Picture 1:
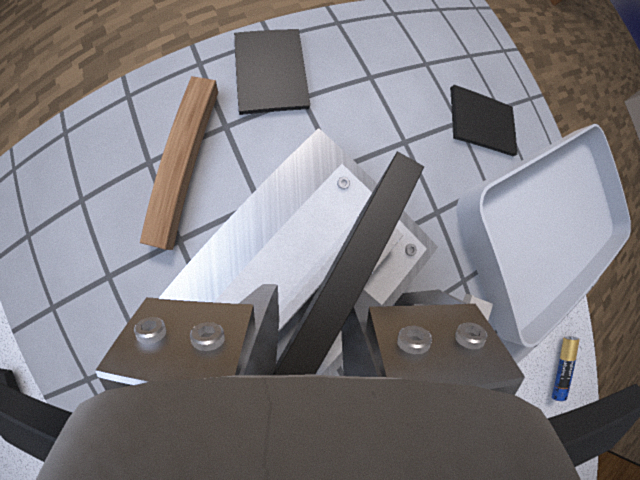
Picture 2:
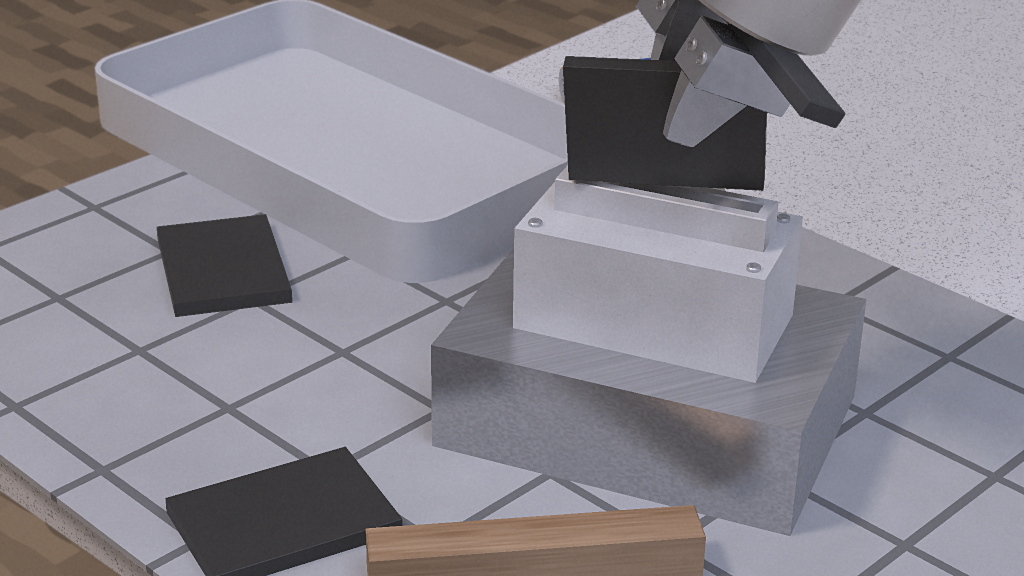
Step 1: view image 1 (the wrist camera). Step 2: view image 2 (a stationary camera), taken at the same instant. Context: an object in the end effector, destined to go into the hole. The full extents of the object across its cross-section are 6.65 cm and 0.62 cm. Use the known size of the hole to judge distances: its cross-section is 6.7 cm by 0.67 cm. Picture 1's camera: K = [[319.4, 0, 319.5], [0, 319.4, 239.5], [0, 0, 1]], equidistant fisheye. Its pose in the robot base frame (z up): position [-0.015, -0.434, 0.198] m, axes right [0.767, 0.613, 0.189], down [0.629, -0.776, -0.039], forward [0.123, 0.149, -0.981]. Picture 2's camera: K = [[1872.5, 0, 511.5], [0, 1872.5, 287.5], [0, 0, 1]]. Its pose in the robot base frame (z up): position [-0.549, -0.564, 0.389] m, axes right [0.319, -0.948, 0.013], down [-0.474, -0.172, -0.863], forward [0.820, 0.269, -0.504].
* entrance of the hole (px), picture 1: (318, 303)
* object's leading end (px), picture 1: (320, 305)
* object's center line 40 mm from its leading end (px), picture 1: (327, 311)
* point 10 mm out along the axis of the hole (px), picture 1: (324, 308)
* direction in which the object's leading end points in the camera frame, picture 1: [-0.03, 0.17, 0.98]
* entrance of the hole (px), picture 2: (665, 189)
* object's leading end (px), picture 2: (666, 180)
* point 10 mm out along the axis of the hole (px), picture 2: (667, 163)
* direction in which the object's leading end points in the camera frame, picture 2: [0.06, 0.75, 0.66]
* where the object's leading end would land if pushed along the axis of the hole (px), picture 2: (665, 189)
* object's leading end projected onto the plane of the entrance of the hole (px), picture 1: (318, 303)
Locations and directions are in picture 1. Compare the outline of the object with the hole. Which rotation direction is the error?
Counterclockwise
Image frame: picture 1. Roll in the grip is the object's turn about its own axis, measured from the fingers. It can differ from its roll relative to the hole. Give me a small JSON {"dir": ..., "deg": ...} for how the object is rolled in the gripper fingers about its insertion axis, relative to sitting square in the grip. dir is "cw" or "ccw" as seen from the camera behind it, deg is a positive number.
{"dir": "cw", "deg": 28}
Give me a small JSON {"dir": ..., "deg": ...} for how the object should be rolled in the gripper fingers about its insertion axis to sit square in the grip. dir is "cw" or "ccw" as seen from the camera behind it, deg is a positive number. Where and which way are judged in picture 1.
{"dir": "ccw", "deg": 28}
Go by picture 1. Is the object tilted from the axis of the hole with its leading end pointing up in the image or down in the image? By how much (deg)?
down, 8°
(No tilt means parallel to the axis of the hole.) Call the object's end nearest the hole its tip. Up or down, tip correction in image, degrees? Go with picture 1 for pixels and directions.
Up 8°
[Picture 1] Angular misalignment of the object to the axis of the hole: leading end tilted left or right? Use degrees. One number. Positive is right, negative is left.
+9
